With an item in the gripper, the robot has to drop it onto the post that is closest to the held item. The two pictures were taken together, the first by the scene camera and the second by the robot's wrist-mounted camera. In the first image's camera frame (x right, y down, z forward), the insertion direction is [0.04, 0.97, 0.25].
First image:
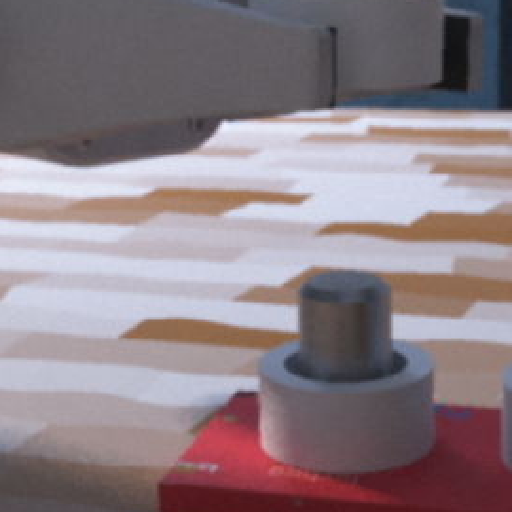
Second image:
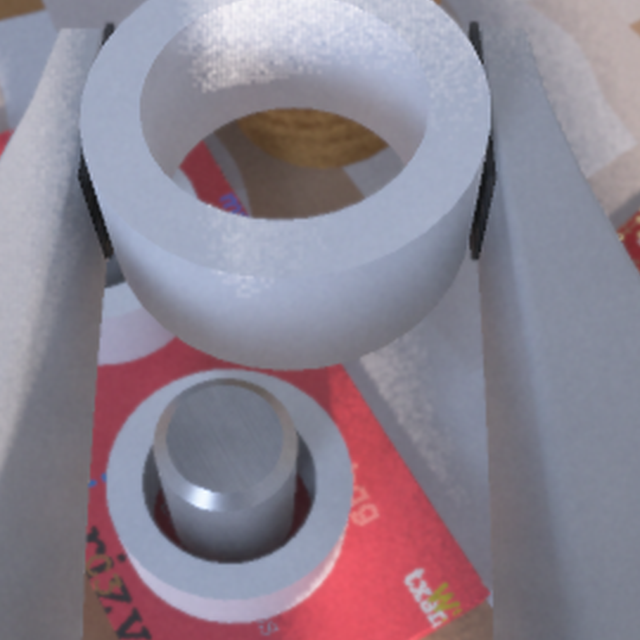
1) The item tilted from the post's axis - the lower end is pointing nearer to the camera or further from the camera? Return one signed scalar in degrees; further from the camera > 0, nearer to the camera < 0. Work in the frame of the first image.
-2.1
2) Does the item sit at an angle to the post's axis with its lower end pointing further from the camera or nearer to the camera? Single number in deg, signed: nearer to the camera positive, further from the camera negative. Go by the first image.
2.1
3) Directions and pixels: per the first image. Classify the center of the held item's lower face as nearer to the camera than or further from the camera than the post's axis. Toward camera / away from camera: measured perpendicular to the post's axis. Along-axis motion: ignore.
Nearer
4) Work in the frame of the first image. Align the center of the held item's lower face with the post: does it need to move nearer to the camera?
No
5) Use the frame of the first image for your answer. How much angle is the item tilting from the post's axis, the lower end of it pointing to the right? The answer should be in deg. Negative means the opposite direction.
-2.2
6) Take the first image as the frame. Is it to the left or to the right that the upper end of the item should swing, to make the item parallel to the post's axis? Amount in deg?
Left, 2.2 deg
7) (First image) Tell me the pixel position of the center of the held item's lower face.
[344, 79]
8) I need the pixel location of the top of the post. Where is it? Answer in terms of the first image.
[343, 280]
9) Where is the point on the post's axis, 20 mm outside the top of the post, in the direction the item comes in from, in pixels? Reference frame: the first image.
[341, 189]
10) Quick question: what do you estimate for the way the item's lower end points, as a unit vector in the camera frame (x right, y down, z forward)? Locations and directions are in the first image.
[0.00, 0.98, 0.22]
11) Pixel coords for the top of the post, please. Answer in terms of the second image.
[224, 438]
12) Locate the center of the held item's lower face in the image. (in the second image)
[290, 206]
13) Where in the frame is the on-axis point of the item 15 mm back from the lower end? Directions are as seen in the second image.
[285, 117]
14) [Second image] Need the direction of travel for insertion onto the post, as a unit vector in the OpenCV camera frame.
[-0.05, 0.64, 0.77]
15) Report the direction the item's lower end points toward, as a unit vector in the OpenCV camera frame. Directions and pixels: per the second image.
[0.00, 0.64, 0.77]
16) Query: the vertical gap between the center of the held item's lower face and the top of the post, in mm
45 mm
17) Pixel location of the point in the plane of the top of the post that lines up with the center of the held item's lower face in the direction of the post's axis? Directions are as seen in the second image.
[284, 381]
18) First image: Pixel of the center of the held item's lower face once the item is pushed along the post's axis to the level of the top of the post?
[348, 296]
